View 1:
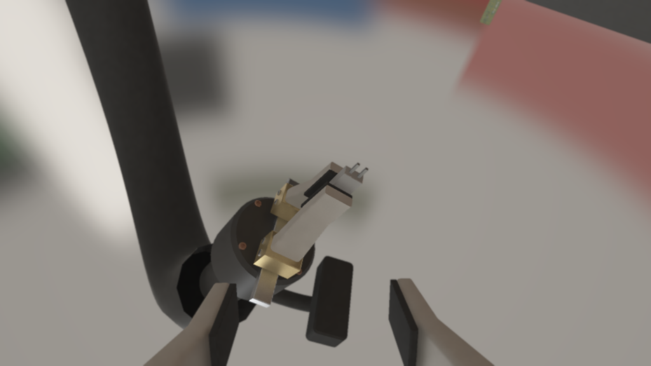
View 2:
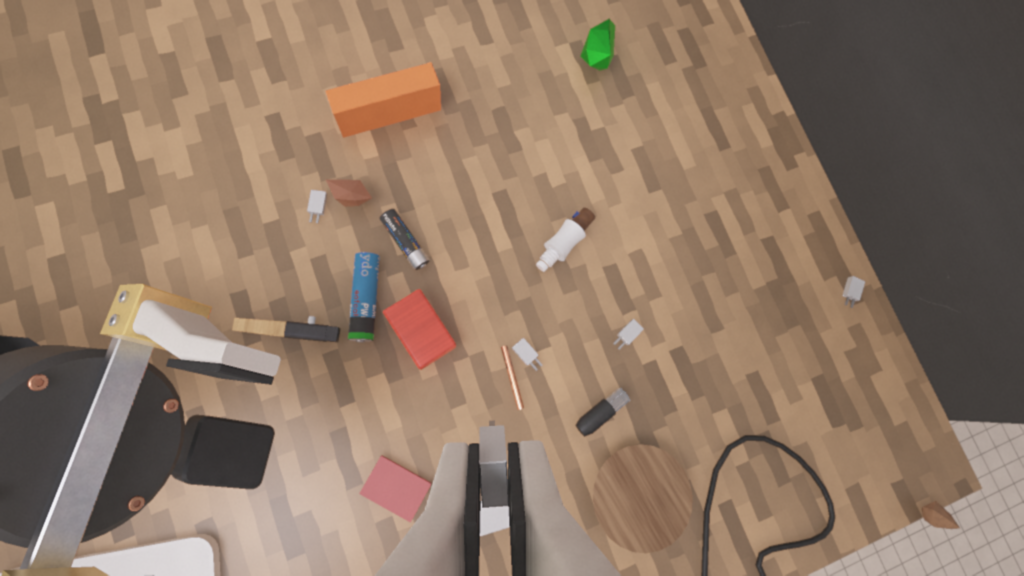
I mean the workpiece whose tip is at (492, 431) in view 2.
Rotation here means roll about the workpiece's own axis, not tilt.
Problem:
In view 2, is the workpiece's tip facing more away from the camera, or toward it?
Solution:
away
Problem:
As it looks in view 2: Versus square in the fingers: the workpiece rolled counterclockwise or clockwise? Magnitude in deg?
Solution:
counterclockwise, 2 degrees
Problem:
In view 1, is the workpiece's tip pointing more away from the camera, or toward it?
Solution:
toward
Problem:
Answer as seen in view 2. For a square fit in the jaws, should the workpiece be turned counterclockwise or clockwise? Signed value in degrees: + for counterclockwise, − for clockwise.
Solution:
-2
